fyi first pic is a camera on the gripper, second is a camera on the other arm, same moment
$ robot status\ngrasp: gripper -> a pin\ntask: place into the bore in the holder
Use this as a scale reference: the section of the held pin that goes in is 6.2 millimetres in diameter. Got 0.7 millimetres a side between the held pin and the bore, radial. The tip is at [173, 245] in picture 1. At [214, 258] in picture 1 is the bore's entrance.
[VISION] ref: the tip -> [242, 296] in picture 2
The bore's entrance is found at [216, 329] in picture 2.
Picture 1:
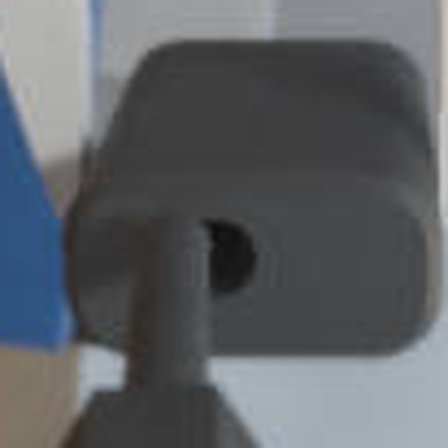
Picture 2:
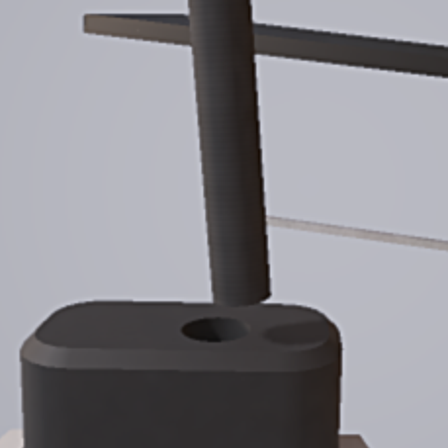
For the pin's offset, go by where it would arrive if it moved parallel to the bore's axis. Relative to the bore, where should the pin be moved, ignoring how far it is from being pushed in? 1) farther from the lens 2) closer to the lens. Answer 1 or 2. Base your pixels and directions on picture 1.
1
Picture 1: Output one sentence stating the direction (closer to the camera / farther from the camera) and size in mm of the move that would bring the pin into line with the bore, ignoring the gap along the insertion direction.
Move it 2.4 mm farther from the camera.
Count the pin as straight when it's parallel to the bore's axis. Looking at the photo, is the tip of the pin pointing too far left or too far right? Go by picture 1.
It's pointing too far left.
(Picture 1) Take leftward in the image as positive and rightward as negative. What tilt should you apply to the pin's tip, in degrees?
-5°
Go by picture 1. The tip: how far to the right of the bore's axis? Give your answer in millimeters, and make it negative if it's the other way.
-3.7
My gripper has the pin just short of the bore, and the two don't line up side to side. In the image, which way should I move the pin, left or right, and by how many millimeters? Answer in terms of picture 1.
Right, 3.7 mm
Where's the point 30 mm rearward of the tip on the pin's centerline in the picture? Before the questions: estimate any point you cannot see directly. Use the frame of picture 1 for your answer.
[163, 407]
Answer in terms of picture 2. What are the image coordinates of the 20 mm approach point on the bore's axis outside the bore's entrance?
[217, 149]
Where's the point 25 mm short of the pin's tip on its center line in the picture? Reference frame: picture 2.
[223, 56]
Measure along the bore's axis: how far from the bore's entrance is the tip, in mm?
4.8 mm
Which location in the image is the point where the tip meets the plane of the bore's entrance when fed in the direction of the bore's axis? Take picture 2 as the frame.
[241, 340]
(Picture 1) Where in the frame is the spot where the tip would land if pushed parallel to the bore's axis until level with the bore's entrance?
[179, 224]
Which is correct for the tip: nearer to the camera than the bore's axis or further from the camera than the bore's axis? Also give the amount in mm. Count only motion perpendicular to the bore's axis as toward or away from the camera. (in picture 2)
Nearer, 3.5 mm
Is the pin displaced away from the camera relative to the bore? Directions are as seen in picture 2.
No
